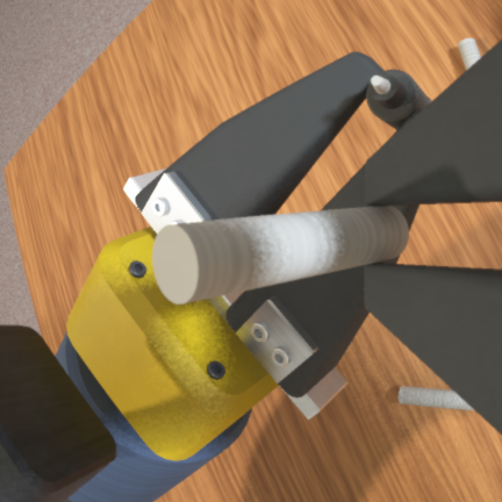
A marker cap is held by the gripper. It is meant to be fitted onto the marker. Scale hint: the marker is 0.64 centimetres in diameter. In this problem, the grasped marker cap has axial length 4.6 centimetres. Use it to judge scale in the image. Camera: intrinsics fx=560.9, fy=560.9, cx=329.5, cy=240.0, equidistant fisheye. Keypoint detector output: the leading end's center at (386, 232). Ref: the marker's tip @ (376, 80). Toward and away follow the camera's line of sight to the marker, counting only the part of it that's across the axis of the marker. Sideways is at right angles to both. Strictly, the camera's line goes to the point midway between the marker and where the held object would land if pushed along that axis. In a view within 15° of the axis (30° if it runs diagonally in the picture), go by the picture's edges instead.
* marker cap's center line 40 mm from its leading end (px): (212, 258)
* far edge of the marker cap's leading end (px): (367, 219)
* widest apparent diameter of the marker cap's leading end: 54 px
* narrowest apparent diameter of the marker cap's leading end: 44 px
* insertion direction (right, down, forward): [0.33, -0.04, 0.94]
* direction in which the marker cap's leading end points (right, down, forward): [0.63, -0.10, 0.77]
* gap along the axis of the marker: 1.7 mm
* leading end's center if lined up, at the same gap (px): (373, 78)
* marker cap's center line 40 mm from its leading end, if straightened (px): (304, 241)
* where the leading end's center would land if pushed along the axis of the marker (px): (389, 232)
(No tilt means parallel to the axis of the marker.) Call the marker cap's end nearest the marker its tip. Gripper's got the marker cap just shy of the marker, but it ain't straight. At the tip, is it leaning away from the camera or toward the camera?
Toward
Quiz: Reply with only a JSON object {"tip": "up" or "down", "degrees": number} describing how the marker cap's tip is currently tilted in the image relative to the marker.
{"tip": "up", "degrees": 12}
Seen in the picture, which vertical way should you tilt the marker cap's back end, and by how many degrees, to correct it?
Up, 12°
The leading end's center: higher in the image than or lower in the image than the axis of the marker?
lower
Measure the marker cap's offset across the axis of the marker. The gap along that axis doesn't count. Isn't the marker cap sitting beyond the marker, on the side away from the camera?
No
